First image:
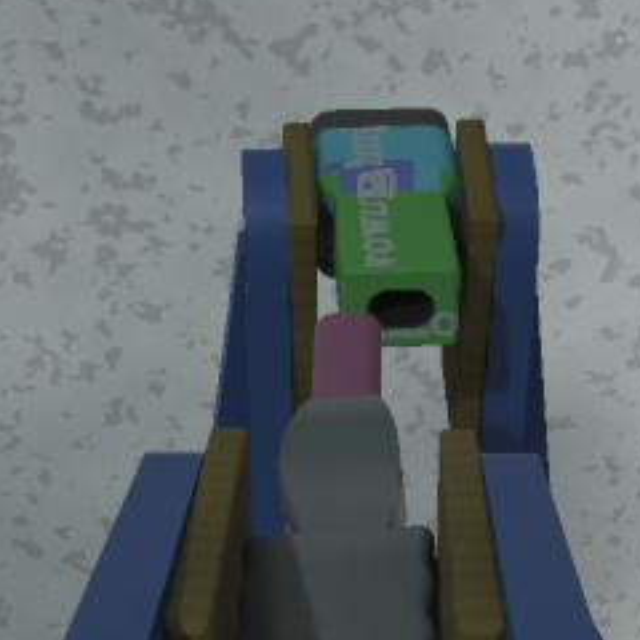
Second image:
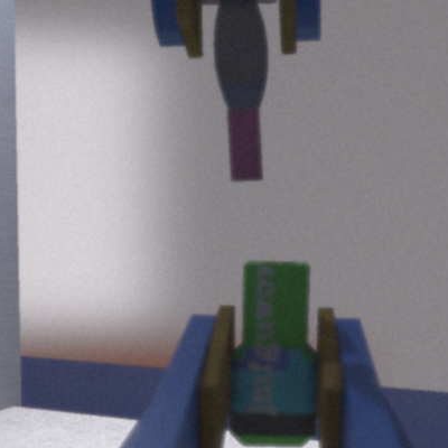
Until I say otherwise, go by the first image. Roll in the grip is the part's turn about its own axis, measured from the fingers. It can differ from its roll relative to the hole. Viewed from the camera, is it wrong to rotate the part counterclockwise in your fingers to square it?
Yes
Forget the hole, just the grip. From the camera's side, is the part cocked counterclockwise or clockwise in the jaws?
counterclockwise
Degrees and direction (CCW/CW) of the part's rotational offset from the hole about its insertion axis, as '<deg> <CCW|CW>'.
5.6 CCW
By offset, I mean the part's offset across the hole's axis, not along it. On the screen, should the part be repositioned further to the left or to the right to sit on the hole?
It should be repositioned further to the right.
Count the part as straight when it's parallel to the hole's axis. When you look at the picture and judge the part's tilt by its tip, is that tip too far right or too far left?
The tip is too far right.
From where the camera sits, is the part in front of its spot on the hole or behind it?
in front
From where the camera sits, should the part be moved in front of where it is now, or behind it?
behind
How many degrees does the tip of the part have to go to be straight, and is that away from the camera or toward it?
2.4°, away from the camera
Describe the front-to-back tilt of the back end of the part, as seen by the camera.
Leaning away from the camera
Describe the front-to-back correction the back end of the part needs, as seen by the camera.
Leaning toward the camera
